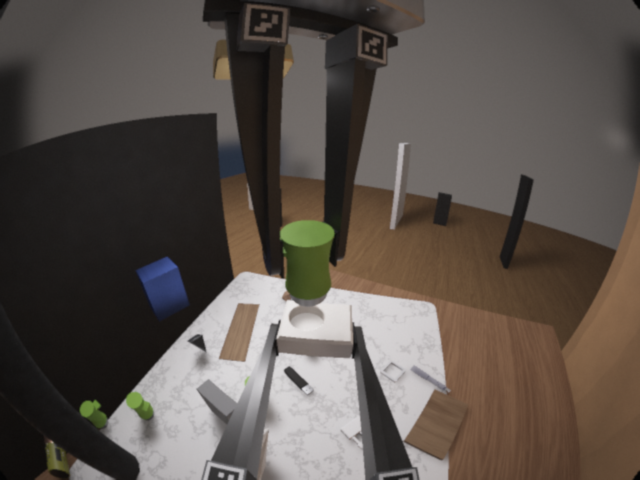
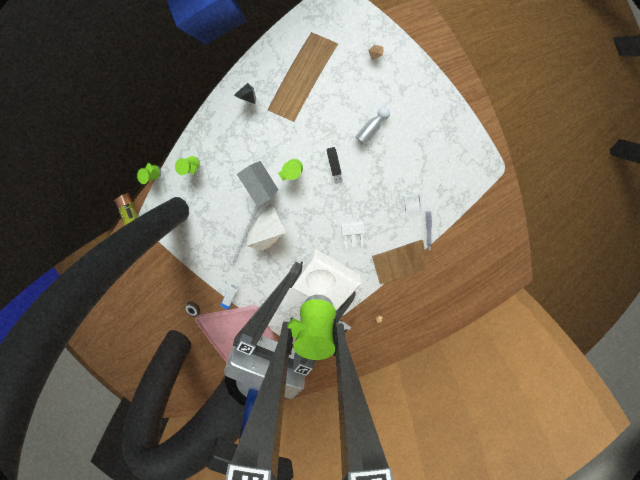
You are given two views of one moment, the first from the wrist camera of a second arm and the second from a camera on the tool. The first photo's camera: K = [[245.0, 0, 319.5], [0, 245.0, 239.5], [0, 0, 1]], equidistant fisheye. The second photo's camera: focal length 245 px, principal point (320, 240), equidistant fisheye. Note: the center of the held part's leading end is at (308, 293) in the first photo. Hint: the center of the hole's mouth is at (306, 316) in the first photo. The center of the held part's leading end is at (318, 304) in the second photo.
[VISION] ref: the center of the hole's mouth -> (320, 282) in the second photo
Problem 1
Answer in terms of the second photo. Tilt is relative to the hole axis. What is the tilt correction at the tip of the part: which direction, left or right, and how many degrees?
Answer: Left, 2°
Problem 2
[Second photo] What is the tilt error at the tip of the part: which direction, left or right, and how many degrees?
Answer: Right, 2°
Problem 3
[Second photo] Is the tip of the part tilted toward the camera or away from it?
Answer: toward
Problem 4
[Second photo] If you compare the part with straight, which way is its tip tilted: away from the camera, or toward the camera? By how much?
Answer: Toward the camera, 3 degrees
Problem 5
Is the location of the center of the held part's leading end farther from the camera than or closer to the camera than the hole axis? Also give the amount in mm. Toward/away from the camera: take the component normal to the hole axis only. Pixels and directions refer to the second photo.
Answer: 4 mm farther
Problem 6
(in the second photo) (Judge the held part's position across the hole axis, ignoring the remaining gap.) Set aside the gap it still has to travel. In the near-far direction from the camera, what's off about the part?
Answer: It's too far from the camera.
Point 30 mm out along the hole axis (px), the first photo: (306, 280)
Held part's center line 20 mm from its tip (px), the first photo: (307, 266)
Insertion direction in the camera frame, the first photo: [-0.03, 0.89, 0.46]
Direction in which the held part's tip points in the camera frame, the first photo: [-0.01, 0.86, 0.51]
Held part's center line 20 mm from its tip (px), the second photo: (316, 324)
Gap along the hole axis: 23 mm
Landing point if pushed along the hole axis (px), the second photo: (319, 286)
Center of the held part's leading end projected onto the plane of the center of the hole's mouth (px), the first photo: (308, 321)
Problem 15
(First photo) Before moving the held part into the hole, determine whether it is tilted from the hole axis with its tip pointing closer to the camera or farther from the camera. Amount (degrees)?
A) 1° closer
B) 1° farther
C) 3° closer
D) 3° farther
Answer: D
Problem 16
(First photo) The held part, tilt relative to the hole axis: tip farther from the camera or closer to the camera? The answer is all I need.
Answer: Farther
